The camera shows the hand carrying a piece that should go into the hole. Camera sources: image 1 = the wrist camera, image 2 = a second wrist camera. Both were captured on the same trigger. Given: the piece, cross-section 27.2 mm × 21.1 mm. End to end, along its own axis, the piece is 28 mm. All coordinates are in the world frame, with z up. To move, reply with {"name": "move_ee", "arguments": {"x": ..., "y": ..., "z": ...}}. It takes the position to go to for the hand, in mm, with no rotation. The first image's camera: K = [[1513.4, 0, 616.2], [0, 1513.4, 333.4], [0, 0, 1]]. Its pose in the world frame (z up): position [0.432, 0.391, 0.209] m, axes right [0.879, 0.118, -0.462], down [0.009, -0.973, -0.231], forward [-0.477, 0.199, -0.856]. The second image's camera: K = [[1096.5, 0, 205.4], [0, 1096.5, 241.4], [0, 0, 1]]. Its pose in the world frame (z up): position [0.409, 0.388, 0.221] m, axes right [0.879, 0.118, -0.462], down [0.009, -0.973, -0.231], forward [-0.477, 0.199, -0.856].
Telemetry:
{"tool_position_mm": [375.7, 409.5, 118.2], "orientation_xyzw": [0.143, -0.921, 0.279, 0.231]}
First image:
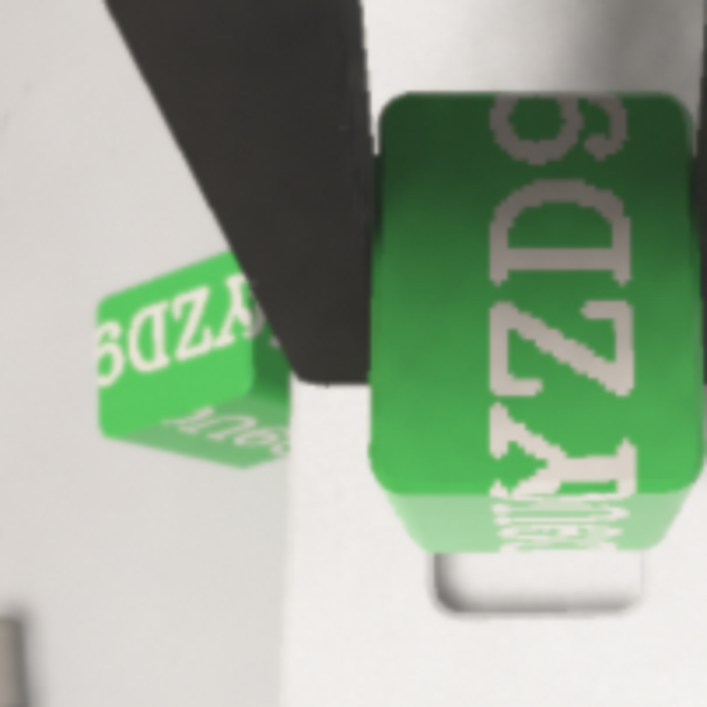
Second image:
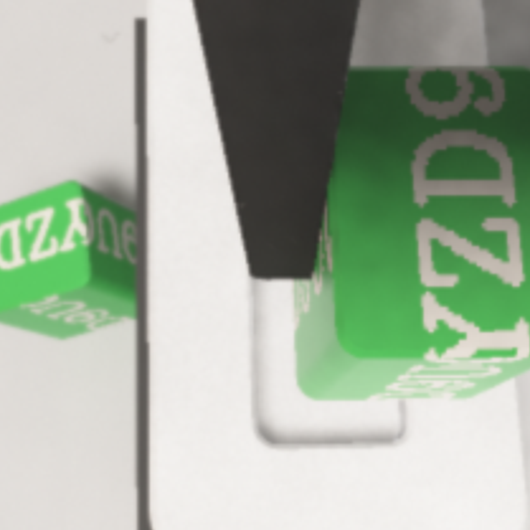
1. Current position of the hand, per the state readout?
[375.7, 409.5, 118.2]
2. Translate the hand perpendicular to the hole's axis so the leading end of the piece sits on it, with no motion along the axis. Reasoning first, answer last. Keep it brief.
Now at [375.7, 409.5, 118.2]
Move by [0.1, -0.4, 0.0]
x: 375.7 + 0.1 = 375.8
y: 409.5 - 0.4 = 409.1
z: 118.2 + 0.0 = 118.2
So: {"name": "move_ee", "arguments": {"x": 375.8, "y": 409.1, "z": 118.2}}
